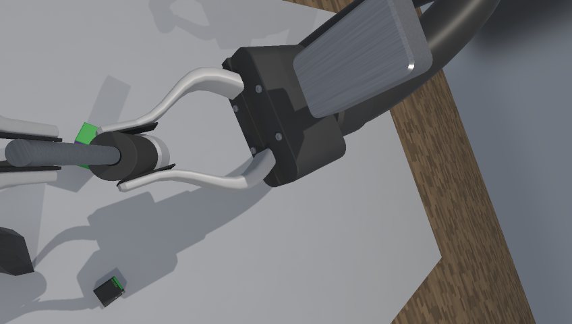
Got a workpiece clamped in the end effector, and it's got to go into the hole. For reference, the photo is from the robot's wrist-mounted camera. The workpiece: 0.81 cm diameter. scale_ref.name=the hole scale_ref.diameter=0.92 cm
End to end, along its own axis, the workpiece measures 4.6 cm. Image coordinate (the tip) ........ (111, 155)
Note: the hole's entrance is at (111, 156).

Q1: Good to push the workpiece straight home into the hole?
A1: Yes. It's lined up and straight, so guide it straight in.

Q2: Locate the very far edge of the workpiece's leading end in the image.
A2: (101, 155)

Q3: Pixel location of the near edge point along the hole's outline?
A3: (121, 156)

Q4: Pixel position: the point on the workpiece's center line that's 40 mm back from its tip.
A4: (37, 153)

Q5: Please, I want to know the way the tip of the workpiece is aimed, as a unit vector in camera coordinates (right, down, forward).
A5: [-0.05, -0.01, 1.00]

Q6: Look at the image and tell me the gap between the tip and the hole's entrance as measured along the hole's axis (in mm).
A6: 0.8 mm

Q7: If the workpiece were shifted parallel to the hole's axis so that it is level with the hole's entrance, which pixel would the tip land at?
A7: (112, 155)
